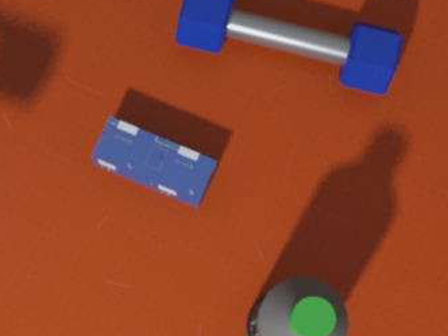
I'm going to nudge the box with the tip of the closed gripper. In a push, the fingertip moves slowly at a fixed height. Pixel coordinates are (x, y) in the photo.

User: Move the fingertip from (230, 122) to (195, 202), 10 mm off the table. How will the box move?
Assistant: It slides, and turns clockwise by about 40° (seen from above).
